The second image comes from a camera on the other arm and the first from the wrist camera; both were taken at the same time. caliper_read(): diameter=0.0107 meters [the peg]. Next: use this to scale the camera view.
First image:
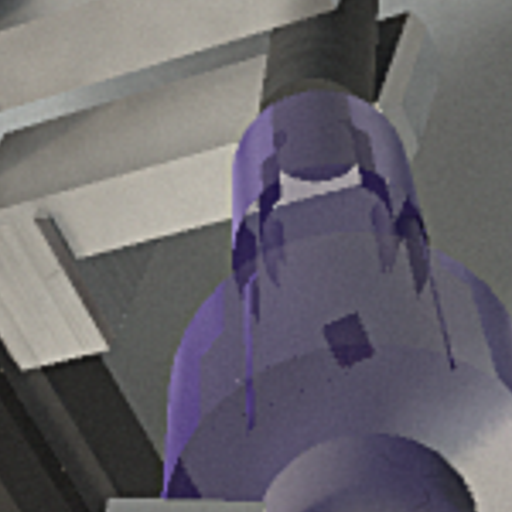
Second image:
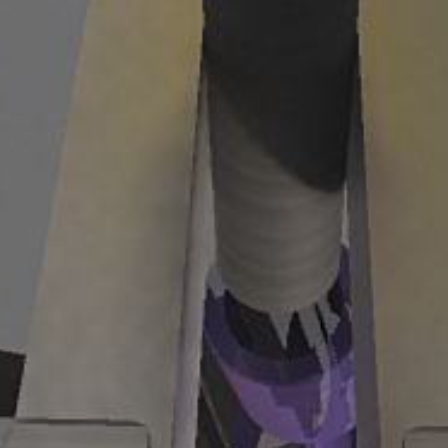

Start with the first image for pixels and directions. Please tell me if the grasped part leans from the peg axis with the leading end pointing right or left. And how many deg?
Left, 4°
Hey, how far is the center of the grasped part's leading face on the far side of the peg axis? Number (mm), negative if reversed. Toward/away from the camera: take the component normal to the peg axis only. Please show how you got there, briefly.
The first image: leading end at x=320, y=176, peg at x=313, y=131
The second image: leading end at x=282, y=300, peg at x=277, y=256
Let g be the gap along the axis, d the offset away from the first image's camera, and s the offset to the right in the first image
s ≈ 1.0 mm
In the first image it looks 3.9 mm out along the axis: 0.47 g + 0.88 d = 3.9
In the second image it looks 0.5 mm across the axis (right is positive): -0.88 d - 0.48 s = 0.5
Solving: g = 10.4 mm, d = -1.1 mm
=> -1.1
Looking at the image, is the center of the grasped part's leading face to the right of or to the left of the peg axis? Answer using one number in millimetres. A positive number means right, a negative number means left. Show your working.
Leading end at x=320, y=176, peg at x=313, y=131
Gap along the axis ≈ 10.5 mm
Pushed straight on, it lands at x=325, y=121
Its miss has a component of 10.7 px right
Scale that way ≈ 10.72 px/mm
Offset = 10.7 / 10.72 = 1.0 mm
=> 1.0
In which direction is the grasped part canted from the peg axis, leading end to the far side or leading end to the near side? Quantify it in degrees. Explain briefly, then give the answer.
If it were straight, the grasped part would be seen about 29° from end-on
It's seen about 19° from end-on
Its back end leans 29 - 19 = 10° to the near side, so its leading end points to the far side
=> Far side, 10°
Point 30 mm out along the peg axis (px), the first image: x=295, y=304
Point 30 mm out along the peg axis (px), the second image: x=276, y=404
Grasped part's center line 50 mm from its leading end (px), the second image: x=334, y=437
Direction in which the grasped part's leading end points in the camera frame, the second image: [-0.15, -0.54, -0.83]
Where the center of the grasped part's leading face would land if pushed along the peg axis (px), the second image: x=283, y=242
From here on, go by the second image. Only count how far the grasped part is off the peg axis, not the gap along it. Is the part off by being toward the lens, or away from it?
Away from the lens, 1.4 mm.
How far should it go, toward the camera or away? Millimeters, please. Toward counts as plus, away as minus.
+1.4 mm
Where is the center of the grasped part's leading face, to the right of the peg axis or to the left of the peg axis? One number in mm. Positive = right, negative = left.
0.5
